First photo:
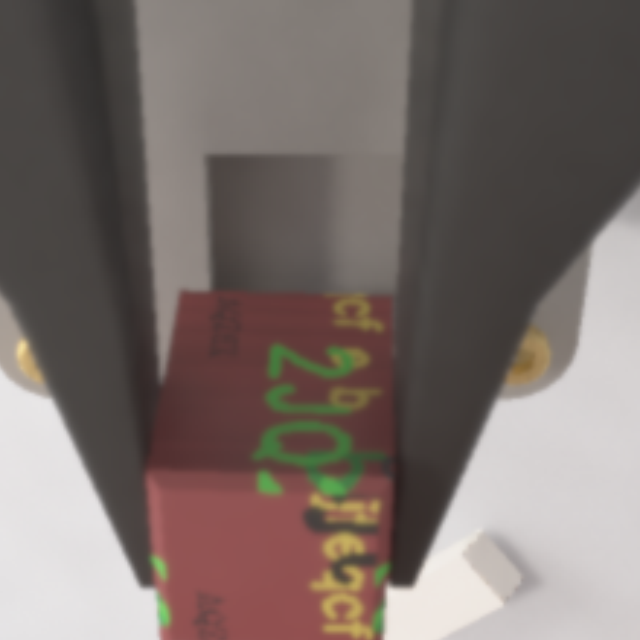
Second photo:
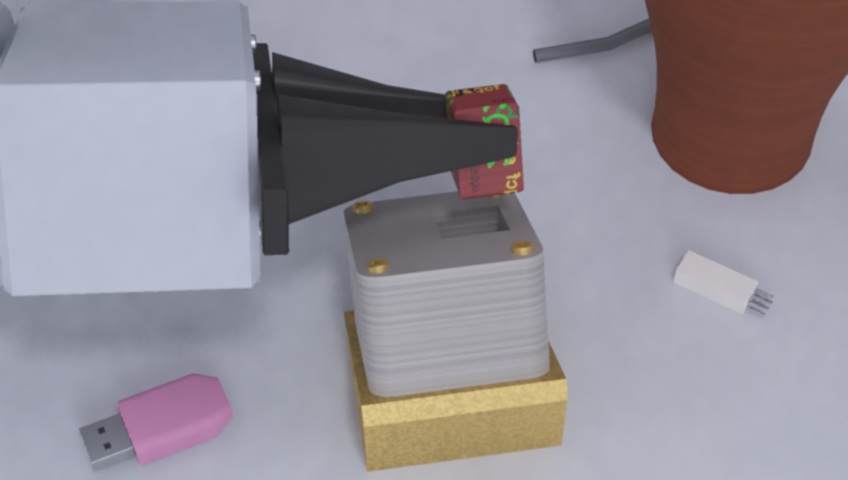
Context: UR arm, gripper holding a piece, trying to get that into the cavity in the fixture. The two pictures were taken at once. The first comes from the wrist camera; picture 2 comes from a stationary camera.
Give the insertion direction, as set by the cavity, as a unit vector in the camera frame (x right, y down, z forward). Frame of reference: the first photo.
[0.00, -0.69, 0.73]
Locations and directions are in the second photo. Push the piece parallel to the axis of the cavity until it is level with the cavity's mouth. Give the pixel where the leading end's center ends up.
[489, 222]
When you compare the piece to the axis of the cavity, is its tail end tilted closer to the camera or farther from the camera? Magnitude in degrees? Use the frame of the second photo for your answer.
Closer, 3 deg
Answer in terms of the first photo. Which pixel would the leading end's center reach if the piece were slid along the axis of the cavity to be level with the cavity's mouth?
[287, 302]
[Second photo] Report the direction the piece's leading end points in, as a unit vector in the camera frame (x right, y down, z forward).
[0.08, 0.90, 0.43]
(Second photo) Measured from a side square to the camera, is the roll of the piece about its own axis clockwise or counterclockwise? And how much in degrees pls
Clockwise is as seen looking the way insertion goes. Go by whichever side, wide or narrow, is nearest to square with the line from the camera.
Counterclockwise, 8 deg
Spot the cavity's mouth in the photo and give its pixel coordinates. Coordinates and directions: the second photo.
[470, 221]
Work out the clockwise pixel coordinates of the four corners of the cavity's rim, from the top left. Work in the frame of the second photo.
[432, 213], [498, 205], [510, 230], [441, 238]
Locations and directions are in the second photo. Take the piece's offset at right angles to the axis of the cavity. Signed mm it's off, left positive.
-5.2 mm
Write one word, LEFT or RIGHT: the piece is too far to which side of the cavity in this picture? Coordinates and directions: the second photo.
RIGHT
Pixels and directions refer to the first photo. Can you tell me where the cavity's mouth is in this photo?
[315, 253]
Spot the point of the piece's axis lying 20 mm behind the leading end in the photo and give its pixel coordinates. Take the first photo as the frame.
[273, 530]
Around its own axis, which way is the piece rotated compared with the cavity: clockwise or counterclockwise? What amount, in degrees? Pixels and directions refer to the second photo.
0 deg
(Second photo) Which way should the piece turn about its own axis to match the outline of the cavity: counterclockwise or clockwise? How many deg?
0 deg
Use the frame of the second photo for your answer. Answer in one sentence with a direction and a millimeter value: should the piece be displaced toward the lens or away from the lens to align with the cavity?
It should be displaced 1.8 mm away from the lens.
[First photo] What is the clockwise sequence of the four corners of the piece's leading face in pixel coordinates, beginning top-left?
[192, 294], [381, 298], [374, 450], [200, 445]
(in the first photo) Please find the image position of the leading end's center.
[286, 375]
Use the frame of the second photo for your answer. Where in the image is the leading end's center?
[487, 184]
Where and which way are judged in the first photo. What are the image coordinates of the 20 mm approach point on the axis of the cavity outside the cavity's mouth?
[318, 390]
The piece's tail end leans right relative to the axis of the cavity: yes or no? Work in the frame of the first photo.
No
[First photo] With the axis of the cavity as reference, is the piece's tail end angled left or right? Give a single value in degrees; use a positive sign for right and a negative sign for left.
-3
